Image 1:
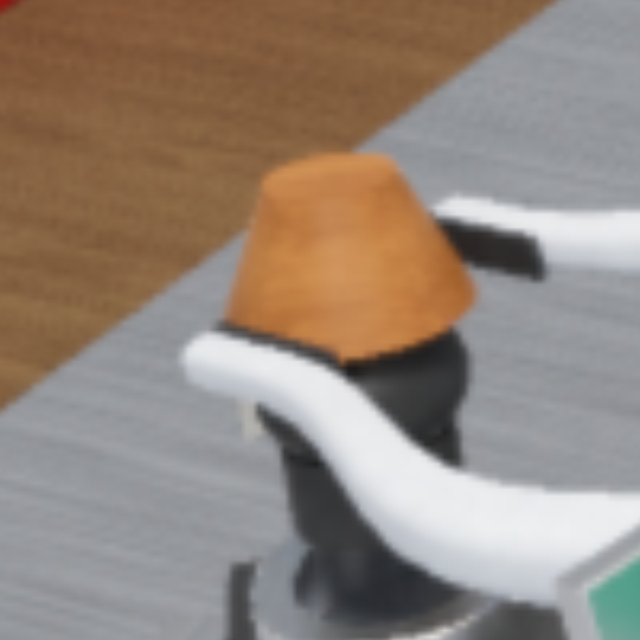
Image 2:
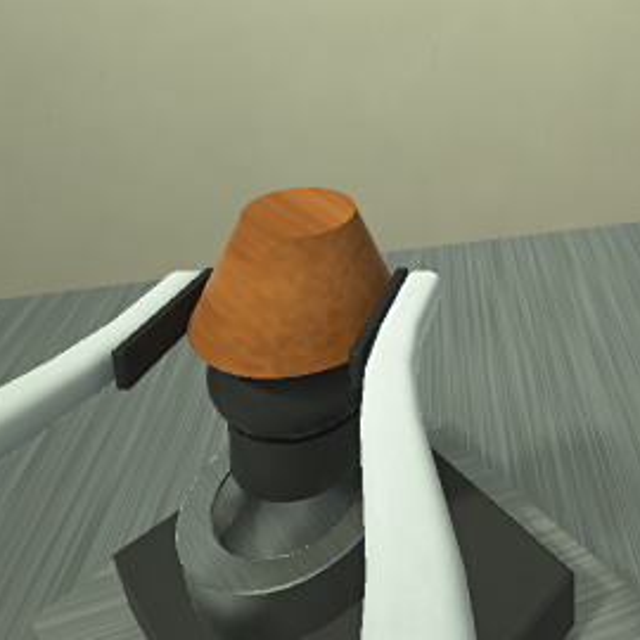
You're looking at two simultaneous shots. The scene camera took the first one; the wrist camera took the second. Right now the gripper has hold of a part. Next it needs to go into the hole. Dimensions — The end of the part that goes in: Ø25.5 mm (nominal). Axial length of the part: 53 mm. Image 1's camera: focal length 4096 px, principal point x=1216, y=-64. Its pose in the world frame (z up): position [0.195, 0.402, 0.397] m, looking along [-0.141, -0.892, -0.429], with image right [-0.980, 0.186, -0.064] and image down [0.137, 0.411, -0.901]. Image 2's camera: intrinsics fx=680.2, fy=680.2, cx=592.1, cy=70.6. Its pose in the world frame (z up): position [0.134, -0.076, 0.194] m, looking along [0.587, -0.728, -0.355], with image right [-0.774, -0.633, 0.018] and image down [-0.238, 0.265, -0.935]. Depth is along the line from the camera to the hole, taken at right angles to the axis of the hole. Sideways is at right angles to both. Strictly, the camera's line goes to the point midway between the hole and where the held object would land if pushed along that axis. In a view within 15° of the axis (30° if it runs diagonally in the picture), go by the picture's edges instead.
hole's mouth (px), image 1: x=388, y=569
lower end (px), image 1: x=381, y=514
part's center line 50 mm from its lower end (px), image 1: x=331, y=195
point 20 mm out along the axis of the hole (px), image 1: x=367, y=452
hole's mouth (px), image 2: x=290, y=487
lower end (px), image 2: x=301, y=449
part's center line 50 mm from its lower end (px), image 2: x=299, y=224
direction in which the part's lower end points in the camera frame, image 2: [-0.11, 0.96, 0.27]
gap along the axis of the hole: 7.1 mm
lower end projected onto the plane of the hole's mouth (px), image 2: x=306, y=475
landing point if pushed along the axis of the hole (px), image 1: x=388, y=555
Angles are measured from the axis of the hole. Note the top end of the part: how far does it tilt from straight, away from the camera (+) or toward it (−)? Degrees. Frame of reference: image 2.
2.1°
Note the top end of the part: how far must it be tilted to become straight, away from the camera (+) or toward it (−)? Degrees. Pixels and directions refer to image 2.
-2.1°
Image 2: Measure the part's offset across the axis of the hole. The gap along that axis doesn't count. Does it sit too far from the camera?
Yes.
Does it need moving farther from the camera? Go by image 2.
No.
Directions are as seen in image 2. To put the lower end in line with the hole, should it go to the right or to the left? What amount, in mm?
left, 3.3 mm
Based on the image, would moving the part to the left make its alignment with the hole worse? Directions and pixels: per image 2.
No
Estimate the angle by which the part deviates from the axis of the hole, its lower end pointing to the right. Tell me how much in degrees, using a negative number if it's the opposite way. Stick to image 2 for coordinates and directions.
-7.0
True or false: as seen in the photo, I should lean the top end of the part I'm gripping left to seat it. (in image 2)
True
